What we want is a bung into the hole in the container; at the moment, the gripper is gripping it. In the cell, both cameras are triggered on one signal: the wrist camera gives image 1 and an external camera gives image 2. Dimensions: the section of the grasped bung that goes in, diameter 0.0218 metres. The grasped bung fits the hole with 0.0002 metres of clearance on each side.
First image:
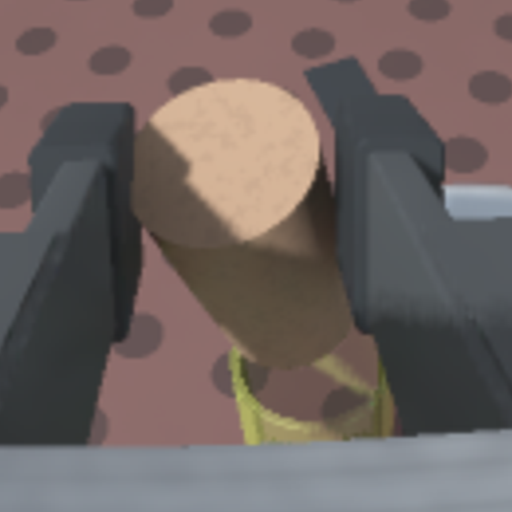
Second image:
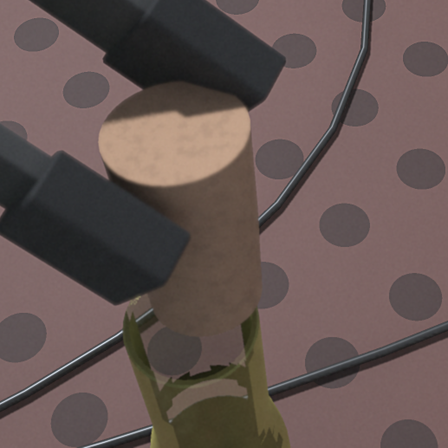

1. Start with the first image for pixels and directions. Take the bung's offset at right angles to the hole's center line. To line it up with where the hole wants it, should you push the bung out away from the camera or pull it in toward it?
Pull in
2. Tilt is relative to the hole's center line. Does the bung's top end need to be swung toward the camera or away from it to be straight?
The top end needs to be swung away from the camera.
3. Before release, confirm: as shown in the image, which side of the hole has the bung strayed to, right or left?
Left
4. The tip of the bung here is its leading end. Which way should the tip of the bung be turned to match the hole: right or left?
Left
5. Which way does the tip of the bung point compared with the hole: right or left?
Right
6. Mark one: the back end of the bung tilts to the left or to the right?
left
